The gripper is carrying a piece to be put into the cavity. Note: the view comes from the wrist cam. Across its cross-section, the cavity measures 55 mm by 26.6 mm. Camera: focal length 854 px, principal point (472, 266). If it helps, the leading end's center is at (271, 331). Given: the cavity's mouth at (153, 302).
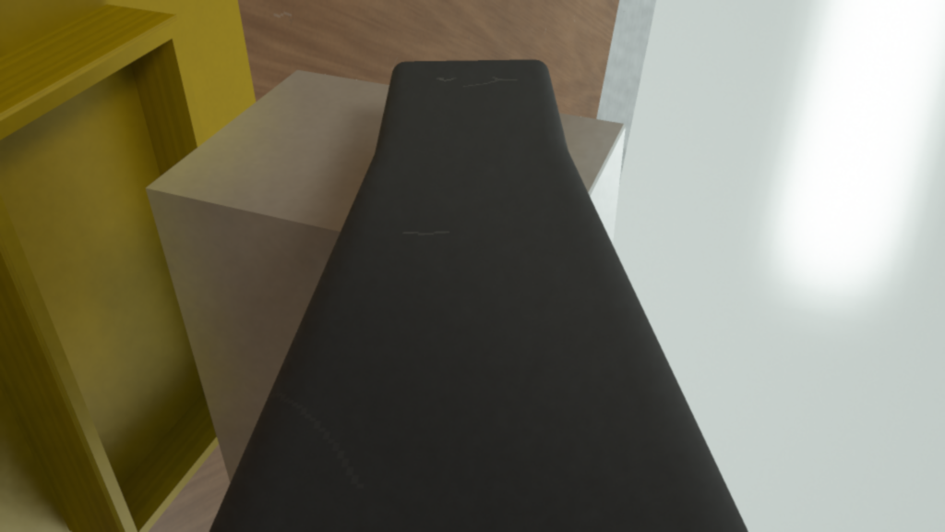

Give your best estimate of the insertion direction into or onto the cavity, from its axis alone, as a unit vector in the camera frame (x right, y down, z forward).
[-0.93, -0.21, 0.29]
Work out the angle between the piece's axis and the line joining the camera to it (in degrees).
61°
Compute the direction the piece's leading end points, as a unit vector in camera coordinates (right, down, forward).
[-0.93, -0.21, 0.29]
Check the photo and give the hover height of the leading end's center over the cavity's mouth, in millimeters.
15.4 mm
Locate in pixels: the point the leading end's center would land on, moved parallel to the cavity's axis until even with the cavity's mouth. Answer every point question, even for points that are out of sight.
(160, 301)
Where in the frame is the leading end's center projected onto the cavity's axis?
(265, 332)
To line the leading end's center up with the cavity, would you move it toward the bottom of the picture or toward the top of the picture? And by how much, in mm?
Down, 0.3 mm
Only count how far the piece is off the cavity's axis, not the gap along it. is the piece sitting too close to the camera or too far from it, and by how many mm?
too far from the camera, 1.1 mm
